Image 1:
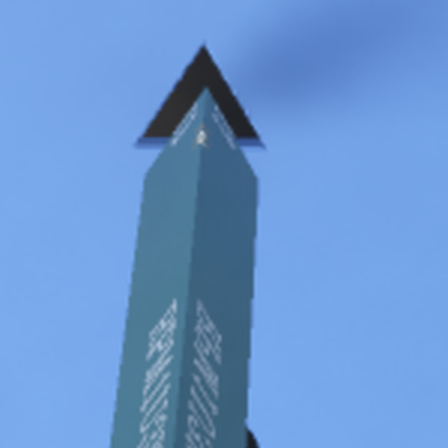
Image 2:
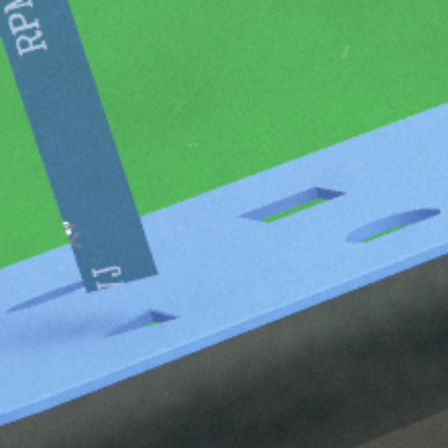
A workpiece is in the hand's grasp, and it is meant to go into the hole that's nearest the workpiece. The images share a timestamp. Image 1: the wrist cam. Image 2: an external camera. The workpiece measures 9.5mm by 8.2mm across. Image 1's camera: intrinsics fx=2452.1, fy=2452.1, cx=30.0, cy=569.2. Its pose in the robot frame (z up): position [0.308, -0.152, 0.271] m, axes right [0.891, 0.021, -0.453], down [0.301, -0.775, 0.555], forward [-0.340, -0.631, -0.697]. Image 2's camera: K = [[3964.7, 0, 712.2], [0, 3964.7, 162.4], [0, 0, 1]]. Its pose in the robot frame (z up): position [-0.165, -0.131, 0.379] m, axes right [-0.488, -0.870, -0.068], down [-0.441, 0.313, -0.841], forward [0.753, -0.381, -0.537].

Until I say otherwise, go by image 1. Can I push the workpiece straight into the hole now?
Yes. It's lined up and straight, so slide it straight in.
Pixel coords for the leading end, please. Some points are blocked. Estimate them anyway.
(203, 147)
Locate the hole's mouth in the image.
(201, 113)
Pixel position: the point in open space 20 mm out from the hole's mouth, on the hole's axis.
(197, 233)
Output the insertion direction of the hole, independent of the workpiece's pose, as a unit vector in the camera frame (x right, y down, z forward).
[0.07, -0.62, 0.79]
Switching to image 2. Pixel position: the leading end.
(126, 277)
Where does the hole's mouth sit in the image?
(141, 322)
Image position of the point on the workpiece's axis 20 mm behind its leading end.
(77, 129)
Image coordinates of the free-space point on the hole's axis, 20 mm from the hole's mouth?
(93, 173)
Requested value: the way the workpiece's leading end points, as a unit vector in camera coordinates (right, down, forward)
[0.27, 0.93, 0.24]
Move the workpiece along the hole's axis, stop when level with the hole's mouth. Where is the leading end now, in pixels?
(140, 321)
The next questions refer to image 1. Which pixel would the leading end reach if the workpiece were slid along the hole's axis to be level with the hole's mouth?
(204, 113)
